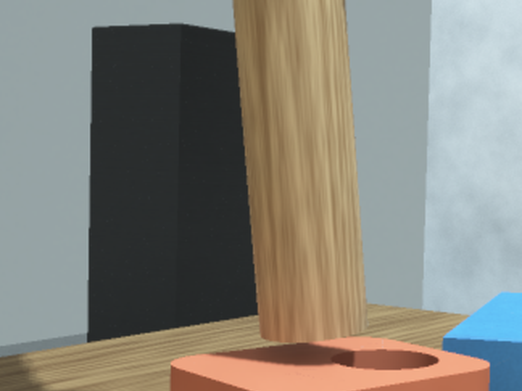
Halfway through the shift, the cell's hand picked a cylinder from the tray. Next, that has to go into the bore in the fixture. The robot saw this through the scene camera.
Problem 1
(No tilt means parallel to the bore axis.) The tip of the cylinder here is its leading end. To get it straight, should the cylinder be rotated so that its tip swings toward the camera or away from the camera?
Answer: Toward the camera

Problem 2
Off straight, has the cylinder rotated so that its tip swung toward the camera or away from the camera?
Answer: Away from the camera

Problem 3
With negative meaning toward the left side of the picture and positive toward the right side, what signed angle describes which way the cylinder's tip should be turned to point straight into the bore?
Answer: -5.5°

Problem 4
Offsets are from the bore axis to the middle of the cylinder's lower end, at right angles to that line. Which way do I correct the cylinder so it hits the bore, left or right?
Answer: right

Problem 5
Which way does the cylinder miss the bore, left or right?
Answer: left
